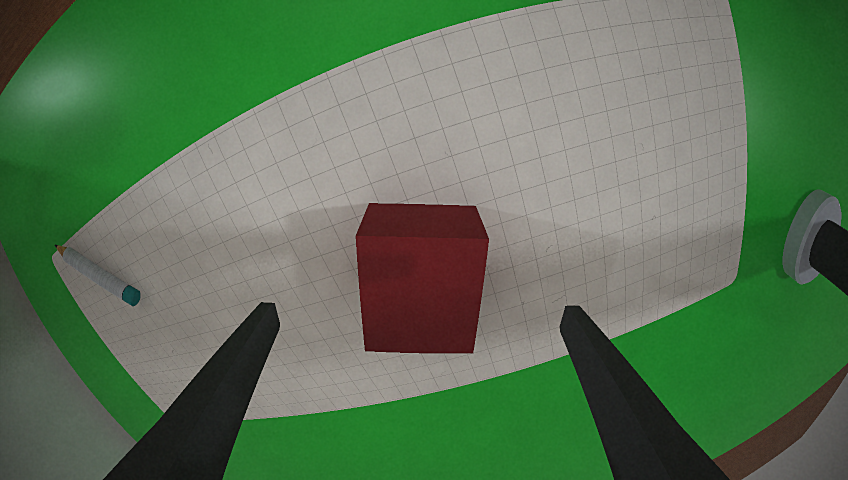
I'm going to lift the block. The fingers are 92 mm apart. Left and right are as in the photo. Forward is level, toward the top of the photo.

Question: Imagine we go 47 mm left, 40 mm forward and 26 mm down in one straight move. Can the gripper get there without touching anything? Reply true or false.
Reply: true
